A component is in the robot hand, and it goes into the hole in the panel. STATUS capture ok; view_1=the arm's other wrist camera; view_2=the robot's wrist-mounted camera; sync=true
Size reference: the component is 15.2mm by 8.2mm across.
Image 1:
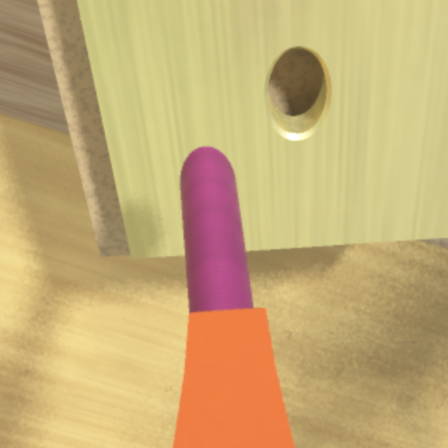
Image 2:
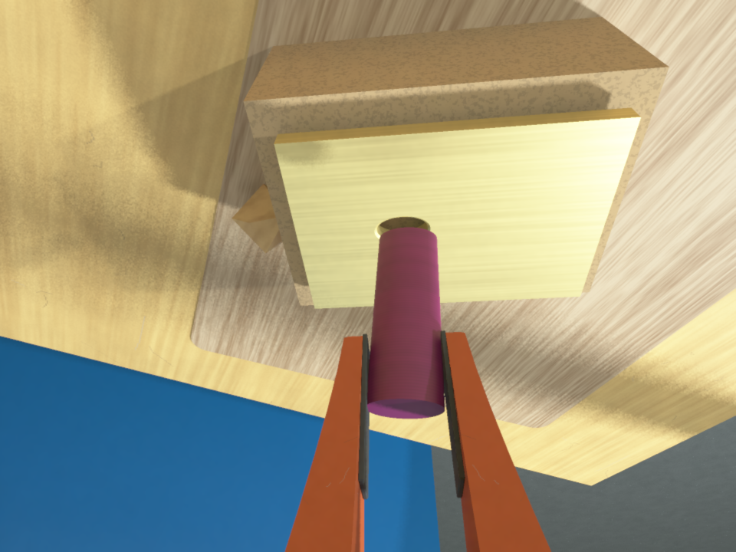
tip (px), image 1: (208, 186)
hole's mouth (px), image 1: (297, 95)
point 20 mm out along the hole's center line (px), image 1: (309, 171)
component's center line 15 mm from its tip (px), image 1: (216, 263)
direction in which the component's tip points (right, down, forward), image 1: [-0.04, -0.73, 0.68]
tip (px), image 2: (407, 239)
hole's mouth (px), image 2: (402, 230)
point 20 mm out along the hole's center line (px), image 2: (405, 272)
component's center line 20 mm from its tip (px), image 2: (406, 296)
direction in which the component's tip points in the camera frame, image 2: [0.07, -0.73, 0.68]
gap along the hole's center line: 23 mm
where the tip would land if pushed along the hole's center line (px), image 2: (404, 191)
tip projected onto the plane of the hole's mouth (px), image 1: (207, 97)
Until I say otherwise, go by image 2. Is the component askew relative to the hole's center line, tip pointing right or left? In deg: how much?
4° right
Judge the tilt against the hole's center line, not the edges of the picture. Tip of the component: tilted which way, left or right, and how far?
4° to the right
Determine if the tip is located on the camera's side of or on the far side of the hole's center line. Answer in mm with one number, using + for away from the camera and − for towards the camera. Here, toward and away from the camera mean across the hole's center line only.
-15
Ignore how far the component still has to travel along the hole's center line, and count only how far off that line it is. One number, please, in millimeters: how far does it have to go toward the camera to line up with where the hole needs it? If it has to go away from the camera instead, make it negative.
-15 mm
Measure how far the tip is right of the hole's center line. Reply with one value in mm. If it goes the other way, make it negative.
1
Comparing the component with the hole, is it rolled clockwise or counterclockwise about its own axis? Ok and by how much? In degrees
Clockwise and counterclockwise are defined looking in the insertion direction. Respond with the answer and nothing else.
0°
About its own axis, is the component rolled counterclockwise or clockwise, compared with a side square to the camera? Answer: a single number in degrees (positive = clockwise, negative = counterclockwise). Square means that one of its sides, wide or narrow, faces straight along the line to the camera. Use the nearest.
-2
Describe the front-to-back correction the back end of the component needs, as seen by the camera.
Leaning toward the camera
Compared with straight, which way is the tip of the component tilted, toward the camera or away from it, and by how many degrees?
Toward the camera, 3°
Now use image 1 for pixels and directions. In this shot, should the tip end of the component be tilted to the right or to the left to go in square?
It should be tilted to the right.
